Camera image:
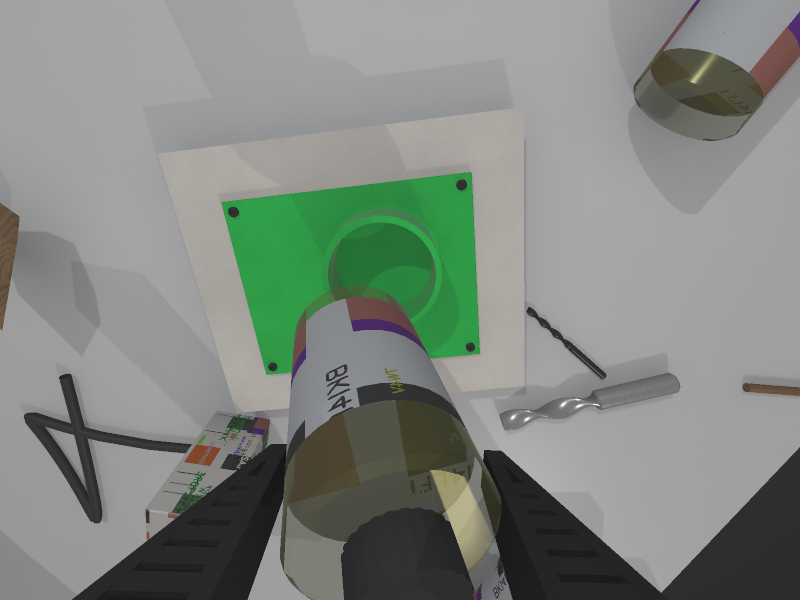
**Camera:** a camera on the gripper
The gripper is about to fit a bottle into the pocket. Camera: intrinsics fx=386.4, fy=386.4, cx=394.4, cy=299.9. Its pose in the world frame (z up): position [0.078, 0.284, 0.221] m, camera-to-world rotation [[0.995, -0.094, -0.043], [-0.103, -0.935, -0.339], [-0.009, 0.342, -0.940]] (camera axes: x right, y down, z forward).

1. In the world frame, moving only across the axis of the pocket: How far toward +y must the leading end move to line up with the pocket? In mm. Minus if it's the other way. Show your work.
Move to the right ≈ 6.8 mm, along [0.95, -0.31, 0.00]
Move away from the viewer ≈ -20.9 mm, along [-0.31, -0.95, 0.00]
y: 6.8 × -0.31 + -20.9 × -0.95 = 17.7 mm
=> 17.7

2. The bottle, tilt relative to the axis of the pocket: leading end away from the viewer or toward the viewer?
toward

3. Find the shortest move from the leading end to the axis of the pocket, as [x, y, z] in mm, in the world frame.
[12.9, 17.8, 0.0]

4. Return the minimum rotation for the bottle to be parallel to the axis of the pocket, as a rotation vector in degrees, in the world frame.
[-6, -11, 0]

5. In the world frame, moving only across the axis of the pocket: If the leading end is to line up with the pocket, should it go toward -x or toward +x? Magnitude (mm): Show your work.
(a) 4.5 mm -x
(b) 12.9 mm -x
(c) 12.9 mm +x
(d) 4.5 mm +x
Move to the right ≈ 6.8 mm, along [0.95, -0.31, 0.00]
Move away from the viewer ≈ -20.9 mm, along [-0.31, -0.95, 0.00]
x: 6.8 × 0.95 + -20.9 × -0.31 = 12.9 mm
=> c

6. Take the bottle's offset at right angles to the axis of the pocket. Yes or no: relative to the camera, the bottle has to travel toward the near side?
Yes

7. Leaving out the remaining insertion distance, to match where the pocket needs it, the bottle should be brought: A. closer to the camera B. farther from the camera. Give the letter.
A

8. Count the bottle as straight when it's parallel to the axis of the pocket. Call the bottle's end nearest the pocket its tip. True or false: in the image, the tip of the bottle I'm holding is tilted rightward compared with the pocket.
False

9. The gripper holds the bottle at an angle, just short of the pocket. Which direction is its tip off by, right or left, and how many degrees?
Left, 13 degrees
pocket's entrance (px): (381, 276)
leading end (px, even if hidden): (353, 337)
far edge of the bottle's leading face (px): (344, 380)
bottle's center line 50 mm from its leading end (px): (370, 417)
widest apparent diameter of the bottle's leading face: 106 px
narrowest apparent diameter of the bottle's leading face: 91 px
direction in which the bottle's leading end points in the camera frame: [-0.20, -0.41, 0.89]
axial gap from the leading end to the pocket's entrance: 25.0 mm
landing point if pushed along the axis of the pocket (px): (359, 314)
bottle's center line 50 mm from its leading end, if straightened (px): (335, 408)
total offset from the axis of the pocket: 22.0 mm
